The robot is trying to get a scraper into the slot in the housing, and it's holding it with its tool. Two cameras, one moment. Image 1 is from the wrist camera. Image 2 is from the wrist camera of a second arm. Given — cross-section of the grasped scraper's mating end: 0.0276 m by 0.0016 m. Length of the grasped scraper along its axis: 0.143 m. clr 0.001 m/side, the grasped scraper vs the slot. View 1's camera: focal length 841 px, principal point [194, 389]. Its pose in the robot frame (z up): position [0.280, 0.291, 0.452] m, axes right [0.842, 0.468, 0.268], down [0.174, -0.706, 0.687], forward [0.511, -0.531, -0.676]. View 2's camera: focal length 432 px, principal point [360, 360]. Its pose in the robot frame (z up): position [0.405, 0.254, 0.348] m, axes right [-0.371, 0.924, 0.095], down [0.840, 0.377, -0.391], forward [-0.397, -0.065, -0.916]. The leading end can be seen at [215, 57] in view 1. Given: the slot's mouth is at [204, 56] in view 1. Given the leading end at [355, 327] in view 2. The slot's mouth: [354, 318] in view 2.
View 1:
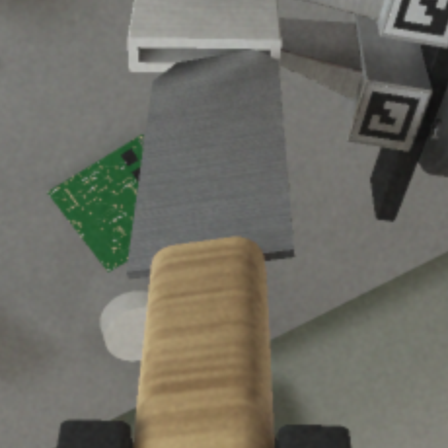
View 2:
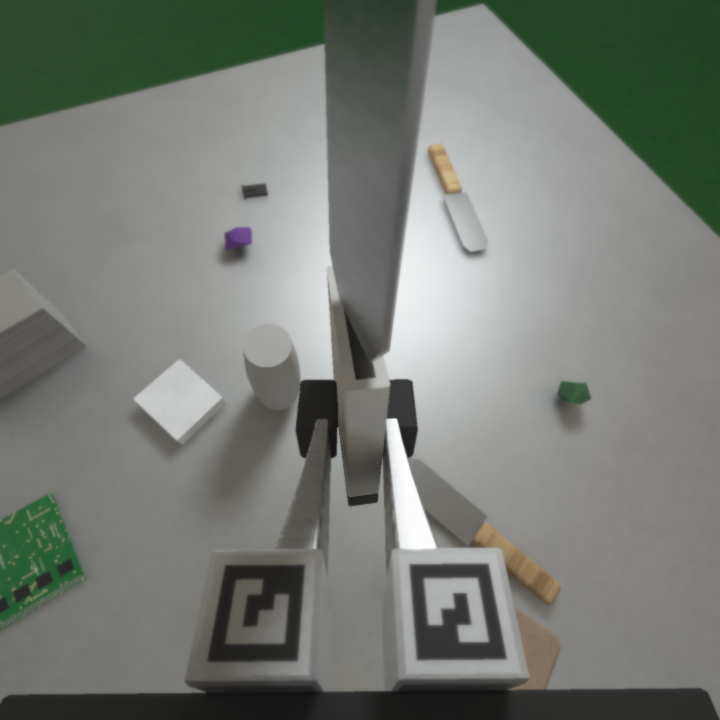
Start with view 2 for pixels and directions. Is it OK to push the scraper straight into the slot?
No. Roll the scraper 11° clockwise, as seen from its back end. Shift the scraper 2.6 mm away from the viewer. Then push it straight in.

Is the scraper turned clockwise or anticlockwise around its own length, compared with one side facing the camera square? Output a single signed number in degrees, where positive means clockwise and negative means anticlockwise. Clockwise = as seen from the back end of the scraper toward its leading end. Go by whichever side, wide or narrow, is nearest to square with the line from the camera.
-21
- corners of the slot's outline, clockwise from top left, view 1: [137, 47], [270, 49], [269, 65], [138, 62]
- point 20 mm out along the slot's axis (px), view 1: [202, 102]
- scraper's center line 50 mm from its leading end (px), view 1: [212, 181]
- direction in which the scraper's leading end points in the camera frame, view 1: [0.03, -0.73, 0.69]
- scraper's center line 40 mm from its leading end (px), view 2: [363, 95]
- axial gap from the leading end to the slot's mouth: 0.2 mm
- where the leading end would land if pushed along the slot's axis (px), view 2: [355, 328]
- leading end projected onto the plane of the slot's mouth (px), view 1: [215, 57]

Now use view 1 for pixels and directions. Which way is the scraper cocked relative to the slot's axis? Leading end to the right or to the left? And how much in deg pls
0°
